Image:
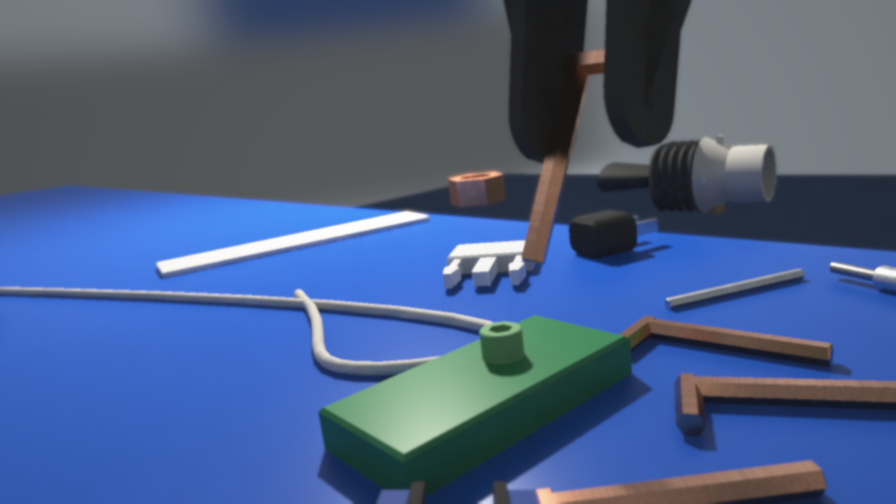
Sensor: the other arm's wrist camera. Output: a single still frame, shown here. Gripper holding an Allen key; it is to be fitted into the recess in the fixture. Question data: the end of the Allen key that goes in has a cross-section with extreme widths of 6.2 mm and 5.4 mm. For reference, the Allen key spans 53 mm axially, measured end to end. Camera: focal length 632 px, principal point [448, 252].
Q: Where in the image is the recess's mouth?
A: [500, 328]
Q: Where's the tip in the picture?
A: [532, 262]
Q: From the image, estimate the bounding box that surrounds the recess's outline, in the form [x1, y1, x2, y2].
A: [488, 324, 512, 332]
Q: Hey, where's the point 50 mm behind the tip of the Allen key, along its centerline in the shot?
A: [580, 62]
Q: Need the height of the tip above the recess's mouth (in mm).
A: 18.5 mm
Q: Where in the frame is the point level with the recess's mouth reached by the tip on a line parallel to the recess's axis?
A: [539, 334]
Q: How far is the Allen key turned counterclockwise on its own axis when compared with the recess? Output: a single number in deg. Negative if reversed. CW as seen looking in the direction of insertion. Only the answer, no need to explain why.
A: 0
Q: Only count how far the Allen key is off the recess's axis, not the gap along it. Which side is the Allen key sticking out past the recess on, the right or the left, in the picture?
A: right
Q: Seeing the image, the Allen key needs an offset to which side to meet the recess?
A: The left
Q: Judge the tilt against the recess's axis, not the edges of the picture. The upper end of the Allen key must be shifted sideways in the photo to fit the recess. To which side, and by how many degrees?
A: Left, 19°
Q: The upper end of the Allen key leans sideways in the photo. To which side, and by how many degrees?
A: Right, 19°
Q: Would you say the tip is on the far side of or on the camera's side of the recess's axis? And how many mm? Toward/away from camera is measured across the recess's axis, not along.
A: camera's side, 6.5 mm
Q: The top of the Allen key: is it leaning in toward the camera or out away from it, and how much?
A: Out away from the camera, 17 degrees
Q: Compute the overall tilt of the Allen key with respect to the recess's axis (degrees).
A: 25°
